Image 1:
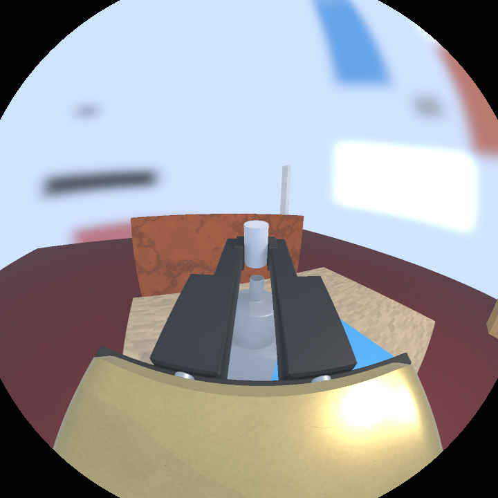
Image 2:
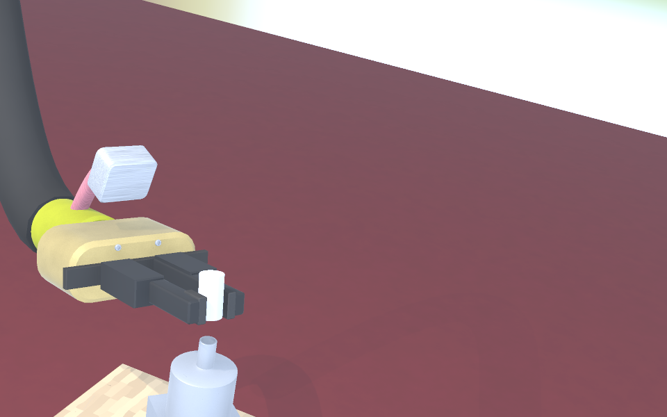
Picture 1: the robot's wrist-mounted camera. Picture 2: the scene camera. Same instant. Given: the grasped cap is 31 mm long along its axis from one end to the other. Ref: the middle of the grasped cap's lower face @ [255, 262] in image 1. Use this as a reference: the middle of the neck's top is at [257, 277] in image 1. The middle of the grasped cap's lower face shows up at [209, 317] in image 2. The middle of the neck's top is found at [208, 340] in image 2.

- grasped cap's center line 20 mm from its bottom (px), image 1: [256, 238]
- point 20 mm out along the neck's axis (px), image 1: [258, 254]
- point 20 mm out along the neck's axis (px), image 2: [211, 315]
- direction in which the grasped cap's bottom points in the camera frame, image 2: [-0.08, 0.98, 0.21]
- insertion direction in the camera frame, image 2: [-0.17, 0.91, 0.38]
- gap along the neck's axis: 15.3 mm
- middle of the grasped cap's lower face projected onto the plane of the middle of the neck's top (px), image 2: [207, 336]
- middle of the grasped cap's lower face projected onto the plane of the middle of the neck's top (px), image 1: [254, 280]

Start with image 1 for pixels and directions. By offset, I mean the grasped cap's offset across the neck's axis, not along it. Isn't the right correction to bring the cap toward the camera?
No

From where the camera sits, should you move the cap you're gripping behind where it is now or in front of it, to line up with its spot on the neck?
Behind

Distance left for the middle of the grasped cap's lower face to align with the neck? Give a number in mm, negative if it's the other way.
-2.0

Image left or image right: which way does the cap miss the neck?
Image left

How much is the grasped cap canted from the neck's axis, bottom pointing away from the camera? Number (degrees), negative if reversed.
+12
